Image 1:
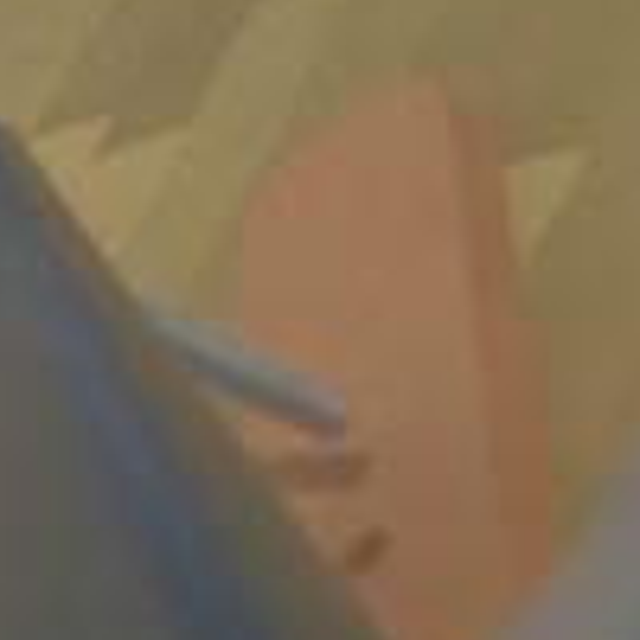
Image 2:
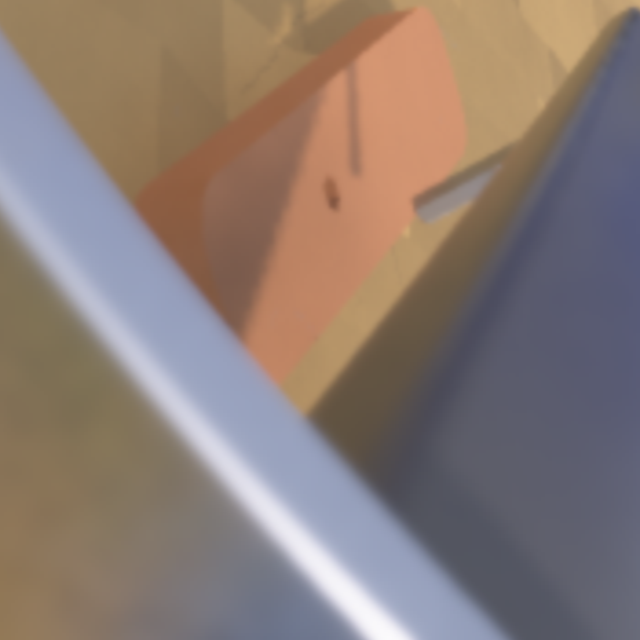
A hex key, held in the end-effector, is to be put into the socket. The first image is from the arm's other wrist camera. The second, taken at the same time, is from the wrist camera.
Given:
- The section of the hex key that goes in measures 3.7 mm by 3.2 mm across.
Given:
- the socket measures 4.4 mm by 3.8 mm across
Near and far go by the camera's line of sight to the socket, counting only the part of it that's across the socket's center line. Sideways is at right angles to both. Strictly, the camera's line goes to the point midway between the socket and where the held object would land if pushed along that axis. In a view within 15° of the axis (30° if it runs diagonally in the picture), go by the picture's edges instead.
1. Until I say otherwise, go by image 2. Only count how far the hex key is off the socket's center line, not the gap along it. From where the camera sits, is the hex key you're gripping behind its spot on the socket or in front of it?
Behind
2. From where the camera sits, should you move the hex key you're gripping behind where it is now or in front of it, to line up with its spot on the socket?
In front
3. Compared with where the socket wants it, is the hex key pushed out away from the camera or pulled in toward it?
Pushed out
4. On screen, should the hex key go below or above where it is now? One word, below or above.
above
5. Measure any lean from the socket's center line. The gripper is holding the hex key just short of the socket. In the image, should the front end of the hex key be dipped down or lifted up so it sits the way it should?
up
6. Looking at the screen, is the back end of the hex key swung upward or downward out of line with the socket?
upward
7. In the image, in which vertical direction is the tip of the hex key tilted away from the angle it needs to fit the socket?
Down
